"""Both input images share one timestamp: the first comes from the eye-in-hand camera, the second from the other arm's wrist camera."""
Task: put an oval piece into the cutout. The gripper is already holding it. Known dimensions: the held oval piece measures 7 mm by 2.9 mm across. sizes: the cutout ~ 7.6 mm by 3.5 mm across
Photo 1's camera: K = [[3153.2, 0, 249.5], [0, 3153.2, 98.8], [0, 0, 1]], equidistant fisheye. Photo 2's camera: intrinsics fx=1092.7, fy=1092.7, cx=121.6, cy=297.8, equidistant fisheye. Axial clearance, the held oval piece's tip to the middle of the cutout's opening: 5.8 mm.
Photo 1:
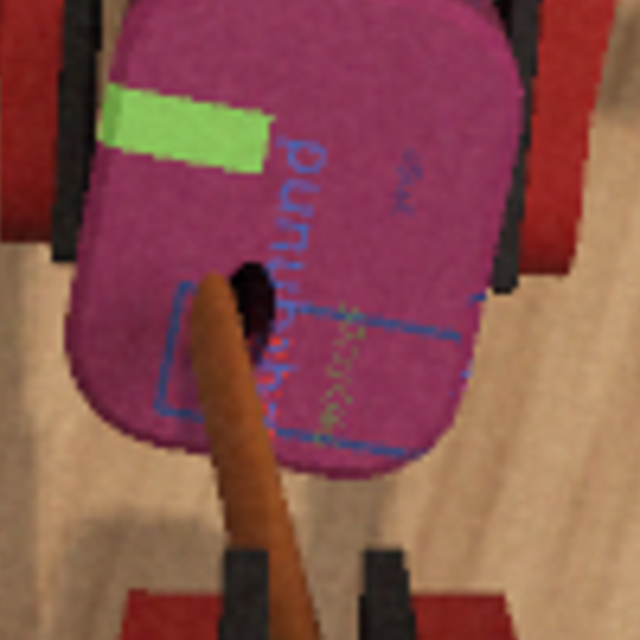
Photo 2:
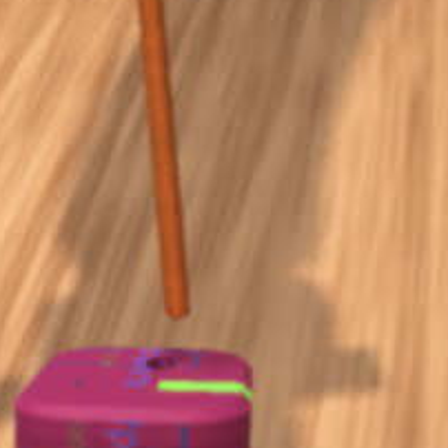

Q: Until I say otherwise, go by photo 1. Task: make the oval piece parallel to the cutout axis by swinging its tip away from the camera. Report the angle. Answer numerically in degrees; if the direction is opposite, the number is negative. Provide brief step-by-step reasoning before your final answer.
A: If it were straight, the oval piece would be seen about 16° from end-on
It's seen about 17° from end-on
Its back end leans 17 - 16 = 1° away from the camera, so its tip points toward the camera
Answer: 1

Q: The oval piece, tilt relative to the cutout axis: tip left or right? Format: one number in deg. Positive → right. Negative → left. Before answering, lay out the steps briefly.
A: Tip at (212, 330)
30 mm back along its center line: (254, 511)
If it were straight, that would be at (199, 500)
The difference has a component of 55.3 px right
At about 20.74 px/mm, that's 55.3 / 20.74 = 2.7 mm
Its back end leans asin(2.7 / 30) = 5° that way, so its tip points left
Answer: -5

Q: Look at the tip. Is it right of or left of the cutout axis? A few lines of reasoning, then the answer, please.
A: Tip at (212, 330), cutout at (243, 323)
Gap along the axis ≈ 5.8 mm
Pushed straight in, it lands at (214, 303)
Its miss has a component of 29.6 px left
Scale that way ≈ 16.91 px/mm
Offset = 29.6 / 16.91 = 1.8 mm
Answer: Left

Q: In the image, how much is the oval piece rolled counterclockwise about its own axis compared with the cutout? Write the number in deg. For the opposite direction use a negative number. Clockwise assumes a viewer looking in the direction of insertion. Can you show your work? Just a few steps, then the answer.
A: Across its tip, its midline runs from (188, 330) to (237, 329)
Matched to the cutout, that would run from (188, 326) to (237, 333)
So it's rolled about 10° counterclockwise
Answer: 10
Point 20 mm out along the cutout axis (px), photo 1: (238, 426)
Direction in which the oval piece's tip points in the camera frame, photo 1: [-0.08, -0.22, 0.97]
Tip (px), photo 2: (177, 314)
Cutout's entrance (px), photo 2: (161, 362)
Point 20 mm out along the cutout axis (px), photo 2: (162, 187)
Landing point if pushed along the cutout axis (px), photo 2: (177, 364)

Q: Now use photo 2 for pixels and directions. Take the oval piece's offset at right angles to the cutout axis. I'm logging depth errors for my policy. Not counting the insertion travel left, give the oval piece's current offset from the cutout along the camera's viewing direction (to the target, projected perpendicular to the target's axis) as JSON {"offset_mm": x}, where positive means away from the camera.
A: {"offset_mm": -1.1}

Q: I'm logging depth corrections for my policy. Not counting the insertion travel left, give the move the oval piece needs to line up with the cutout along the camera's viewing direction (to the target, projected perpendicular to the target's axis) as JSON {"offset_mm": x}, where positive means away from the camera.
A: {"offset_mm": 1.1}
